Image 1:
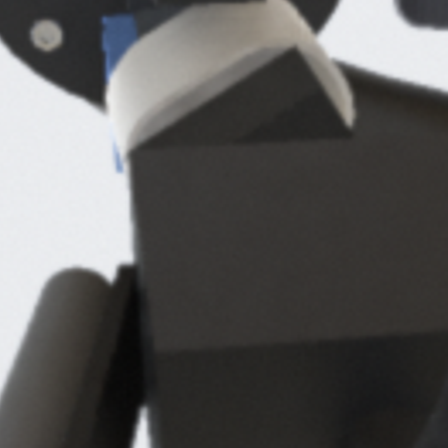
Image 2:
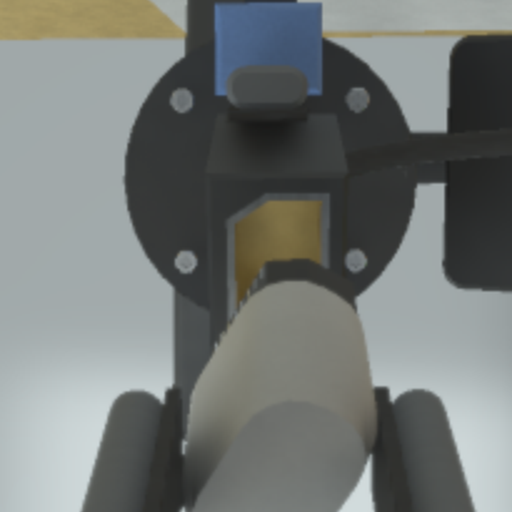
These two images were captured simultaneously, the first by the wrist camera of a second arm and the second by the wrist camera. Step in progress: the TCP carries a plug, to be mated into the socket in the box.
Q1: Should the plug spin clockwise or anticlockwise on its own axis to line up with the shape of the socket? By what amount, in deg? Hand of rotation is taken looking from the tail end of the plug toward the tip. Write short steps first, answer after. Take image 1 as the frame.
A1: Across its tip, its midline runs from [176, 244] to [352, 132]
Matched to the socket, that would run from [159, 196] to [366, 180]
So it's rolled about 30° clockwise
=> 30 degrees anticlockwise

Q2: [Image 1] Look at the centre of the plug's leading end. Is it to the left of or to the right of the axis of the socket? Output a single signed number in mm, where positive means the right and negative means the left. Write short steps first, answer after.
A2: Tip at [264, 188], socket at [307, 239]
Gap along the axis ≈ 13.4 mm
Pushed straight in, it lands at [283, 243]
Its miss has a component of 24.7 px to the left
Scale that way ≈ 11.55 px/mm
Offset = 24.7 / 11.55 = 2.1 mm
=> -2.1

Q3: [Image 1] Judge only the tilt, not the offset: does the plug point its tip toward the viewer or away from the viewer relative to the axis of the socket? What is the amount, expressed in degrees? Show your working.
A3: Tip at [264, 188]
30 mm back along its center line: [217, 91]
If it were straight, that would be at [231, 91]
The difference has a component of 4.6 px toward the viewer
At about 8.65 px/mm, that's 4.6 / 8.65 = 0.5 mm
Its tail end leans asin(0.5 / 30) = 1° that way, so its tip points away from the viewer
=> 1 degree away
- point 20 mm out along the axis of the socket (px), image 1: [278, 160]
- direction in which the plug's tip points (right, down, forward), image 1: [0.21, 0.39, -0.89]
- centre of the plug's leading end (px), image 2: [276, 324]
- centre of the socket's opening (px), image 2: [277, 274]
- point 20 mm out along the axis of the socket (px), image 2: [278, 326]
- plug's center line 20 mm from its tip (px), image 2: [276, 395]
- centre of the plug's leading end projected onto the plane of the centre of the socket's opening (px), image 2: [276, 289]
